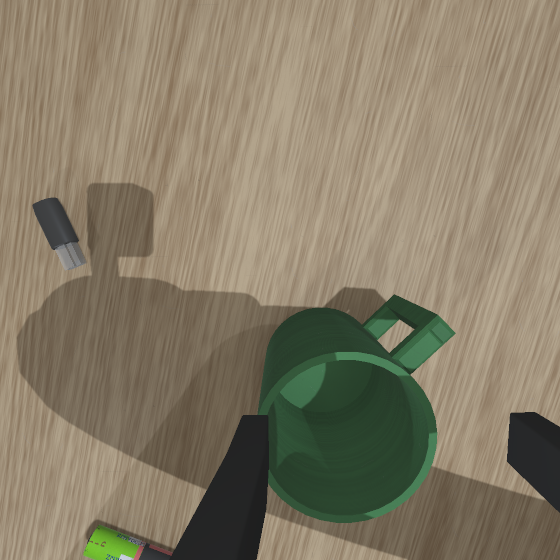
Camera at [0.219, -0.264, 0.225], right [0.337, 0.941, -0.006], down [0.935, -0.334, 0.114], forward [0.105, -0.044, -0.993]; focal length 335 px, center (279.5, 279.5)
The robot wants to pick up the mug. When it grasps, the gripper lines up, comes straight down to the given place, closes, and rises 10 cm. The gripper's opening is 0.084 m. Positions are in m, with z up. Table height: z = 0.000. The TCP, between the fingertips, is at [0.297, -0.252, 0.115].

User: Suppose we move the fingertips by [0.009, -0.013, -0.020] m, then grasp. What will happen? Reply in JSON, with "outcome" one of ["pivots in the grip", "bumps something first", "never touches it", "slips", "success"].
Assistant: {"outcome": "never touches it"}

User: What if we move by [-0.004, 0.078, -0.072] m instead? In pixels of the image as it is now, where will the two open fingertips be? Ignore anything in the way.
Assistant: [403, 312] and [555, 310]

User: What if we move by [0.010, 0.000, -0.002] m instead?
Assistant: [278, 462] and [512, 459]
